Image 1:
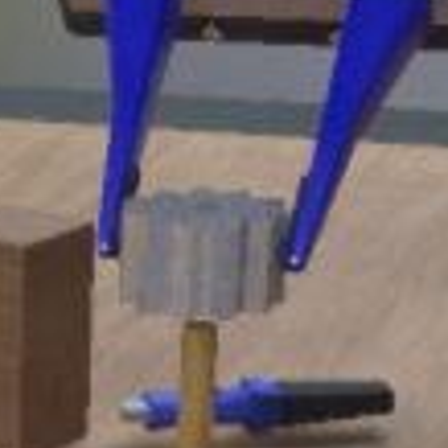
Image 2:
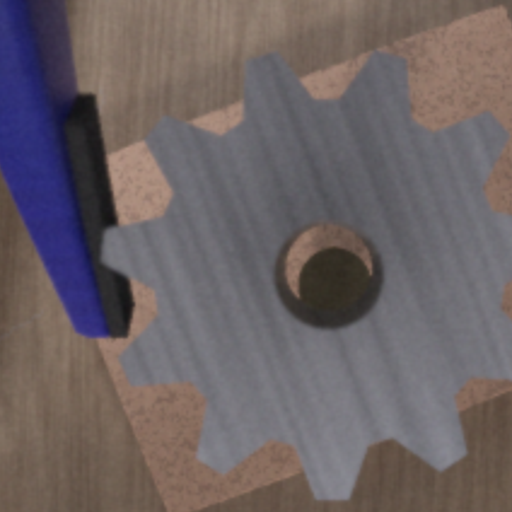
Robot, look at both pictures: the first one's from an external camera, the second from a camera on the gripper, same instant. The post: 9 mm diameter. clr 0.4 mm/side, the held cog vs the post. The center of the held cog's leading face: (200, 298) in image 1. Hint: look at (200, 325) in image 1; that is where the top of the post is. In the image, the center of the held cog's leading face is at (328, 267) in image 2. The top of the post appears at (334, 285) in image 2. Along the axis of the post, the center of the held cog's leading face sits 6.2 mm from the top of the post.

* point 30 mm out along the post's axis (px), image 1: (206, 206)
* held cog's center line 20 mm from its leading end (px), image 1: (205, 219)
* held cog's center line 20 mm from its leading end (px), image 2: (328, 273)
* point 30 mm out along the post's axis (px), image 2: (337, 300)
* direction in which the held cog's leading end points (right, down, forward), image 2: [-0.02, -0.05, 1.00]
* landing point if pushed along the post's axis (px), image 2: (328, 266)
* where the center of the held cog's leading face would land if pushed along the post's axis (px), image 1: (199, 322)
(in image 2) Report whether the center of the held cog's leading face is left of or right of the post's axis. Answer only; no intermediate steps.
left
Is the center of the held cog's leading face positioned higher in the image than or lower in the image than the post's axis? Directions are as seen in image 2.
higher
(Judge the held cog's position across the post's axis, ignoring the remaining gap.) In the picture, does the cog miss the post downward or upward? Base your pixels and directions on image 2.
It misses upward in the picture.
